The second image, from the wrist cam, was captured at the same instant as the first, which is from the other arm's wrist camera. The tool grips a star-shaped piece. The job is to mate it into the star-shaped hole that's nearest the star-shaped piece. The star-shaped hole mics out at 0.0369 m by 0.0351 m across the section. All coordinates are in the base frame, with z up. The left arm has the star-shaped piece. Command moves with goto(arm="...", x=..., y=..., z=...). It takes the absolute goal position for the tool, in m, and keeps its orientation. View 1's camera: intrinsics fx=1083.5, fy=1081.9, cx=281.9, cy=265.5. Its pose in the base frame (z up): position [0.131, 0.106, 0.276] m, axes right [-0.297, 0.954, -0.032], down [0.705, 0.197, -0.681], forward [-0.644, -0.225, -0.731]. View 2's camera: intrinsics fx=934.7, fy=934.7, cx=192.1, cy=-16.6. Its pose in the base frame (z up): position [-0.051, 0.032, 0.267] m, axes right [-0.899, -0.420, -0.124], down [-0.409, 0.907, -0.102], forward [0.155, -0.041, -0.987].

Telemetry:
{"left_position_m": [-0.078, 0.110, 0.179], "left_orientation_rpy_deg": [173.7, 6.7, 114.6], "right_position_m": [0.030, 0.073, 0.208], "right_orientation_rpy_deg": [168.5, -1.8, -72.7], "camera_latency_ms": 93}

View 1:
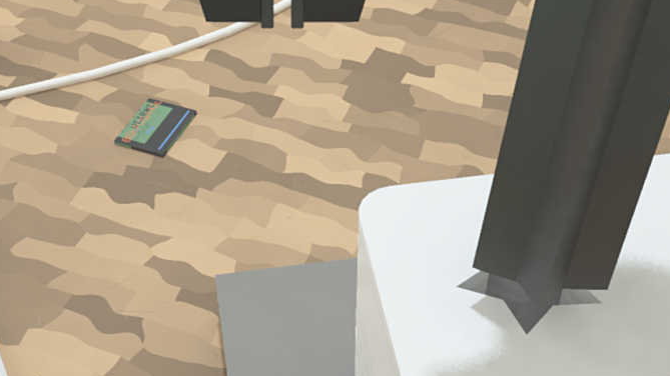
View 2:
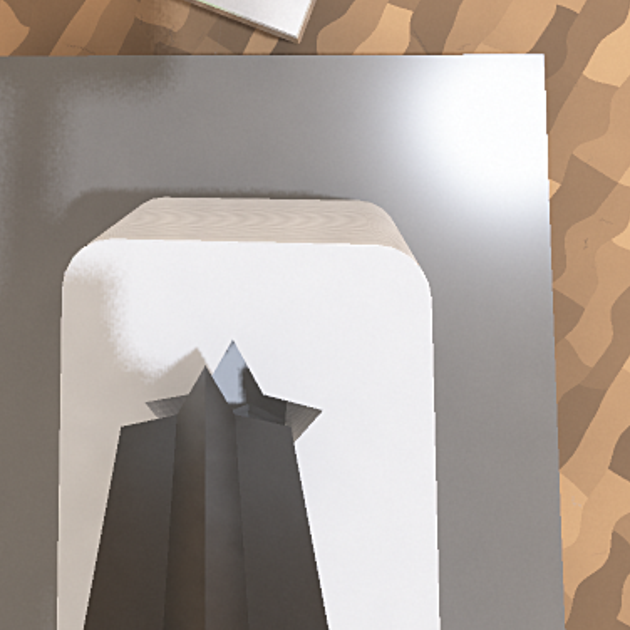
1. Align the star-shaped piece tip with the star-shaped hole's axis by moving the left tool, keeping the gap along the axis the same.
goto(arm="left", x=-0.082, y=0.108, z=0.179)
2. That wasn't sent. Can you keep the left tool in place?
goto(arm="left", x=-0.078, y=0.110, z=0.179)
